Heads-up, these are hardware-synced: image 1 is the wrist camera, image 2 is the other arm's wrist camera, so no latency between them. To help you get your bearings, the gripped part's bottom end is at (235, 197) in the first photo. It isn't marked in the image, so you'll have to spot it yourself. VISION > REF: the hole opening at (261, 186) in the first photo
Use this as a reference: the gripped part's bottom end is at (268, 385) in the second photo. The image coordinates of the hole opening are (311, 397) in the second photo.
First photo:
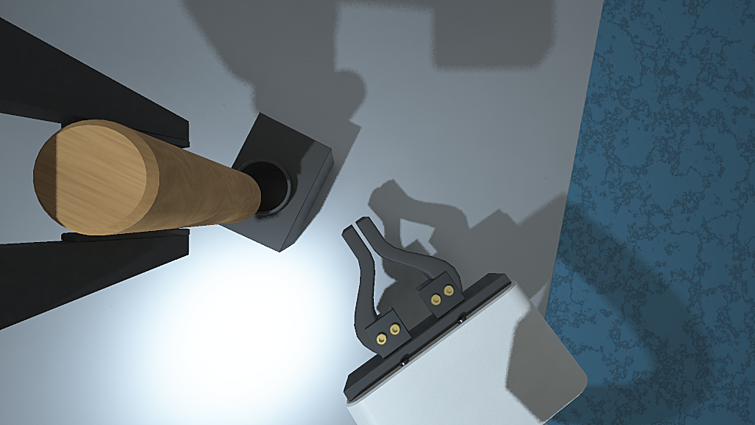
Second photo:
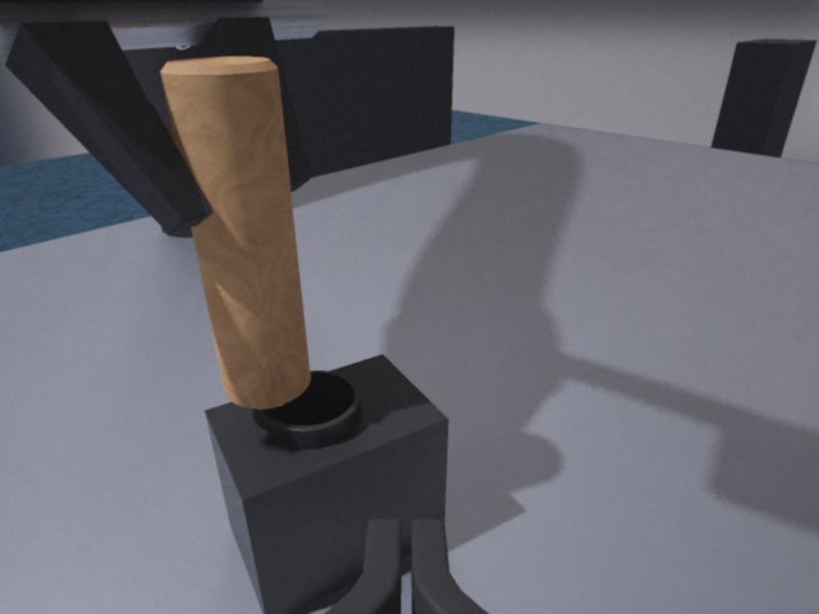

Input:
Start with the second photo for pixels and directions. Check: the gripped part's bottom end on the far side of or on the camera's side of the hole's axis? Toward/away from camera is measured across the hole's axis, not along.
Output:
Far side
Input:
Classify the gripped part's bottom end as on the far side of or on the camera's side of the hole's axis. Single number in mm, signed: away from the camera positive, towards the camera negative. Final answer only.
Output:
5
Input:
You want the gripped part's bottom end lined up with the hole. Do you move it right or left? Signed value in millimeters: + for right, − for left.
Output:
12
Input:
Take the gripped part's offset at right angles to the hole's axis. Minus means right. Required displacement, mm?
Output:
-12 mm
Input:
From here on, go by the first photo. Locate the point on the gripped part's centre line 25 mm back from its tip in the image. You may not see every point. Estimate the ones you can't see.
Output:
(215, 194)
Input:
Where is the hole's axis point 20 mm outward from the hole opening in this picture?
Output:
(250, 183)
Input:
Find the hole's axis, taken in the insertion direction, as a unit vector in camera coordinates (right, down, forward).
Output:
[-0.11, 0.00, 0.99]
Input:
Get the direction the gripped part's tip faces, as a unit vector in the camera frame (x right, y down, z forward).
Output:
[-0.11, 0.00, 0.99]
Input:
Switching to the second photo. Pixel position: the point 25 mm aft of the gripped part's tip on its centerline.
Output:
(257, 312)
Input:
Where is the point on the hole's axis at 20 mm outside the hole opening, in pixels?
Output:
(305, 340)
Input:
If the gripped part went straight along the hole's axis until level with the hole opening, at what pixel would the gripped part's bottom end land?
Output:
(269, 393)
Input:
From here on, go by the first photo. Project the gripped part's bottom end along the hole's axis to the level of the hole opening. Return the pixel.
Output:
(237, 197)
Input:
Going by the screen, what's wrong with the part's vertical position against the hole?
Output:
It's low
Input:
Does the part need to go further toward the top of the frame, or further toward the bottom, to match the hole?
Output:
Further toward the top
